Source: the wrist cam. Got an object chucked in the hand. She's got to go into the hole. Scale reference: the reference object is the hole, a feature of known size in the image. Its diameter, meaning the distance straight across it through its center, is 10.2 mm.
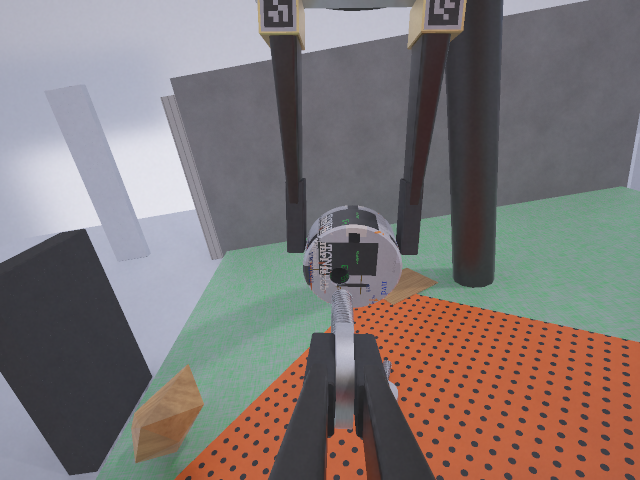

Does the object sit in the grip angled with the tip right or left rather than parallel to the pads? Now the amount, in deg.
0°
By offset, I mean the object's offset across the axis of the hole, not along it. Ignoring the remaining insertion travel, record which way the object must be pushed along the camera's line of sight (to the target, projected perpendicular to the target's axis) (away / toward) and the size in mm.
Toward, 2 mm
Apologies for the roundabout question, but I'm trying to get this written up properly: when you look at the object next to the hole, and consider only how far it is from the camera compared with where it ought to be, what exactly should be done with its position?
Move it closer to the camera
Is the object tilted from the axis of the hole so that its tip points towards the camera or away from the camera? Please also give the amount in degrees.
0°
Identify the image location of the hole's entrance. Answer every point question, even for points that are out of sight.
(339,276)
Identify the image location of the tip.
(342,297)
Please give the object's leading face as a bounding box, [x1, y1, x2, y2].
[331, 289, 352, 305]
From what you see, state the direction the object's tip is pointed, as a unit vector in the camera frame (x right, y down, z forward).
[0.05, -0.47, 0.88]
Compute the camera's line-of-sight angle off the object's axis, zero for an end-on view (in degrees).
38°
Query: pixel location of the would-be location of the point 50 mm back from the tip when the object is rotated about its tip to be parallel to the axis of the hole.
(343,387)
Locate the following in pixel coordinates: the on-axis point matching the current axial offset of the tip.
(339,293)
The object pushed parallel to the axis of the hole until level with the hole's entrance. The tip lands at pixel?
(341,280)
